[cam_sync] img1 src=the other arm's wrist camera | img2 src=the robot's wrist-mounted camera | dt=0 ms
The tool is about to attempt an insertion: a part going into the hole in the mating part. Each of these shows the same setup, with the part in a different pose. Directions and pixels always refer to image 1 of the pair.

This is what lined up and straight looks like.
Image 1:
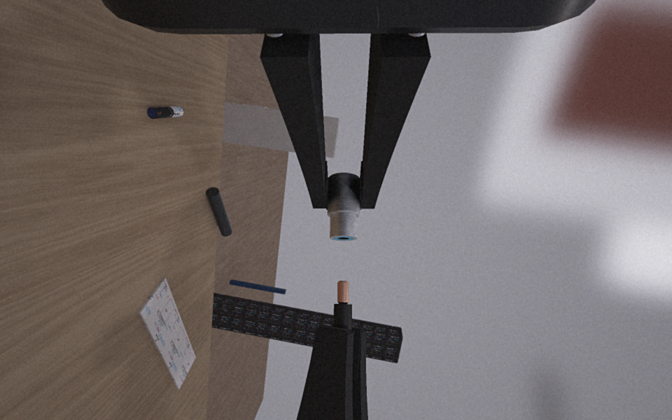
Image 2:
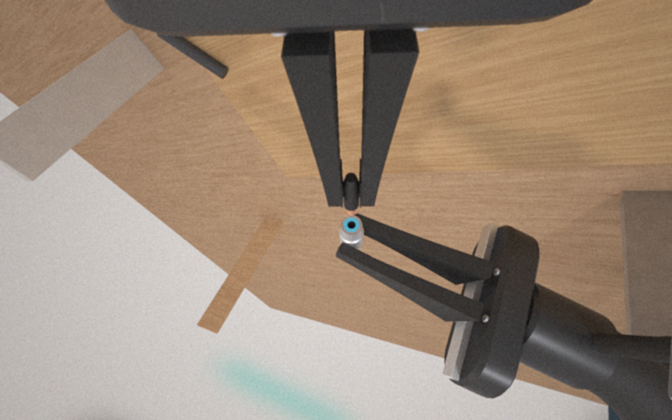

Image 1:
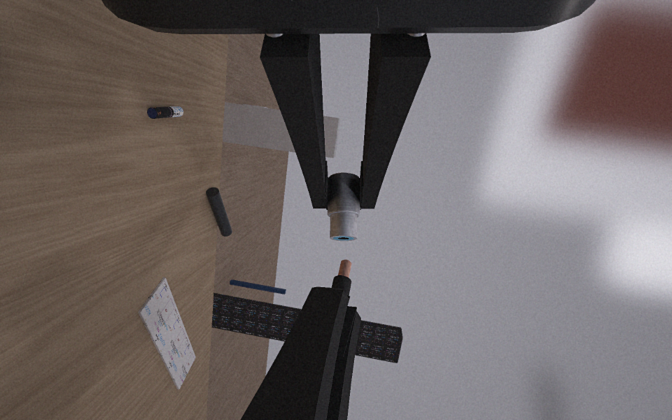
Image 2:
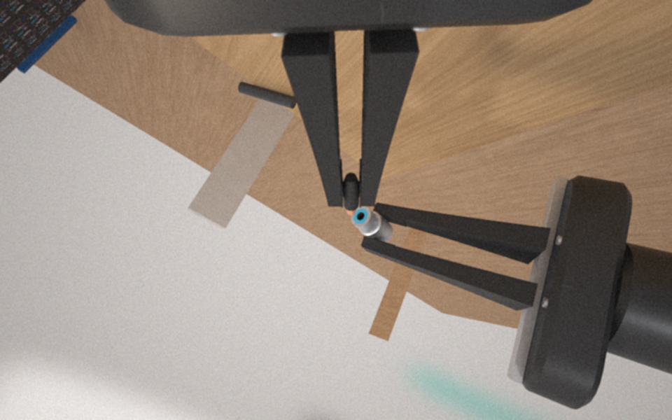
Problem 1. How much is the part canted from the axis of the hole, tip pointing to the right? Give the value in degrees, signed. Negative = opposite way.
10
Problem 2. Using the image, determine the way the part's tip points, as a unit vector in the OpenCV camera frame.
[0.20, -0.71, 0.67]

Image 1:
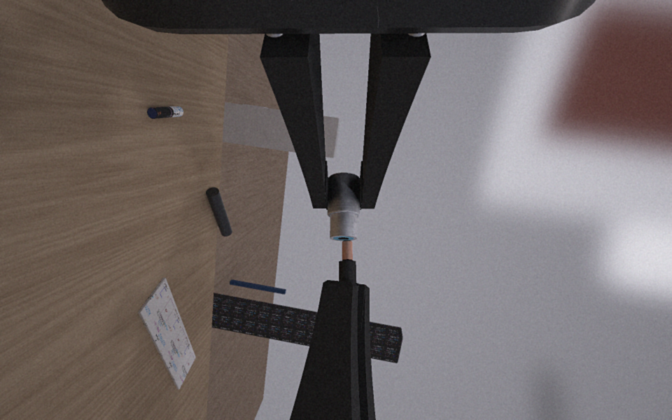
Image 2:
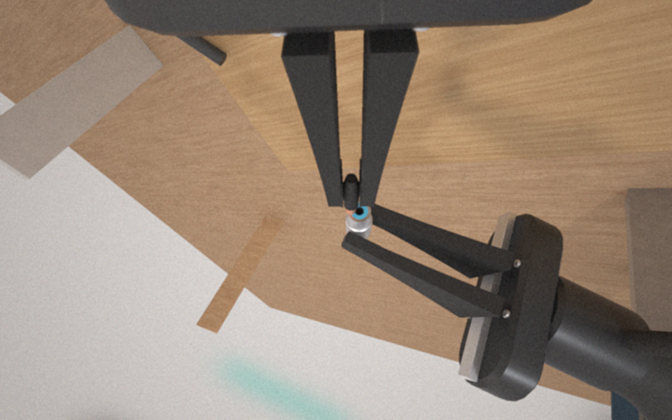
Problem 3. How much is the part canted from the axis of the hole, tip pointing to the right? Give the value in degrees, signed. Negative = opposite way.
-1
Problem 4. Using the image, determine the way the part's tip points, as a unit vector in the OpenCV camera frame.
[0.00, -0.95, 0.30]

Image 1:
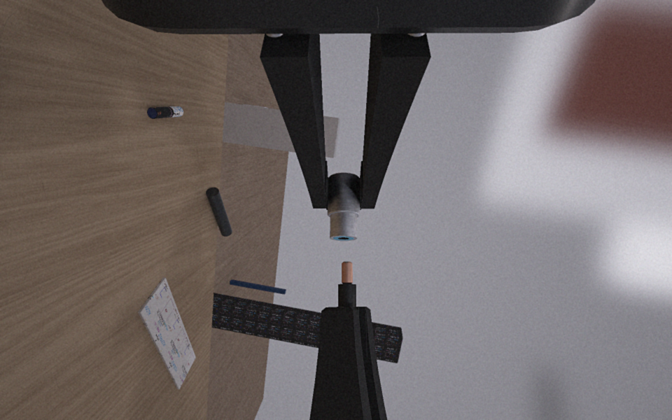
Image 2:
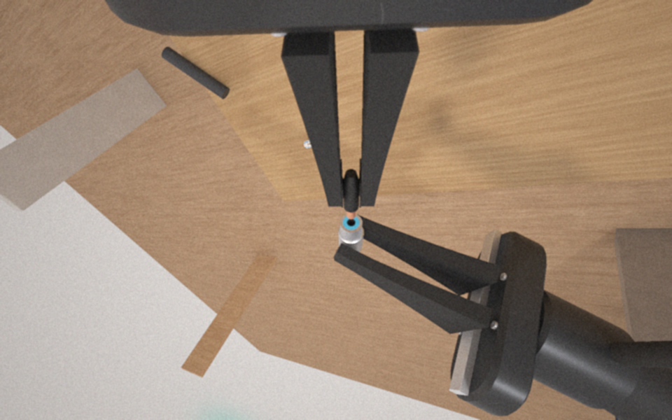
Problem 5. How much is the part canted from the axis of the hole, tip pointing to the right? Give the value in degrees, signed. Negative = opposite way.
0
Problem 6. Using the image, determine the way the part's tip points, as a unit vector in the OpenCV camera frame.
[0.01, -0.96, 0.27]

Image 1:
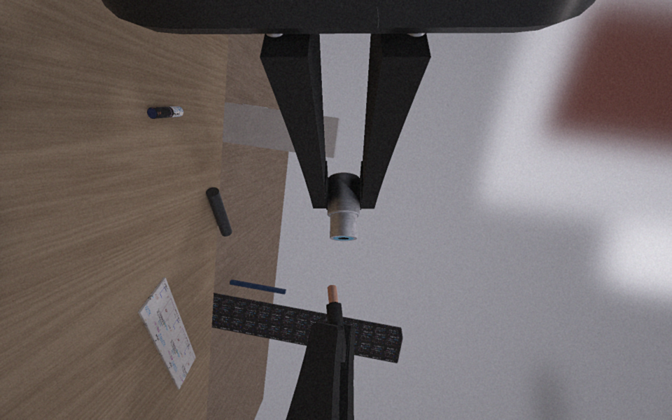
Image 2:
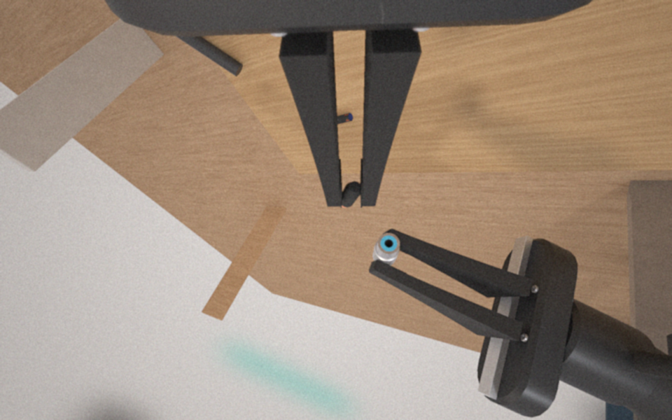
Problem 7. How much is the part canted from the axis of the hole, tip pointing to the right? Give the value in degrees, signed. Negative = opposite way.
-7
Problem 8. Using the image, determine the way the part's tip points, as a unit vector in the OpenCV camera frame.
[-0.11, -0.87, 0.48]

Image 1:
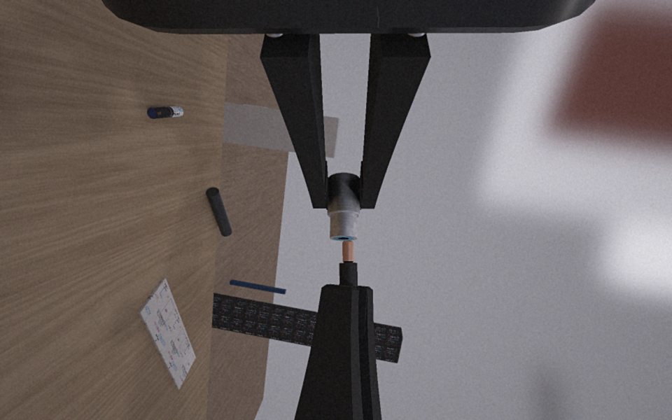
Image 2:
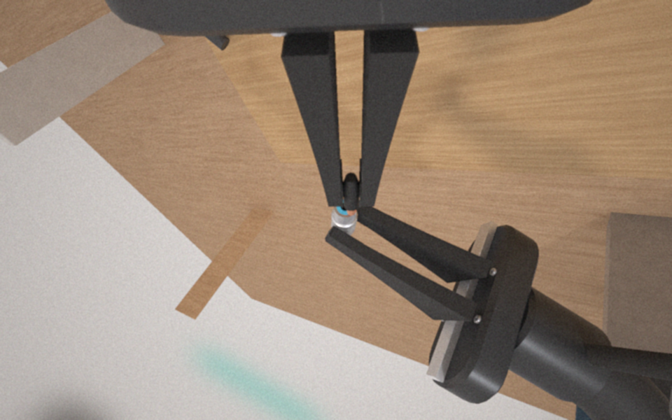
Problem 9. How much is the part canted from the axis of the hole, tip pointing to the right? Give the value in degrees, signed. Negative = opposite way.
-1
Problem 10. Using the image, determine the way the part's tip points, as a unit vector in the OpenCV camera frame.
[-0.01, -0.97, 0.22]
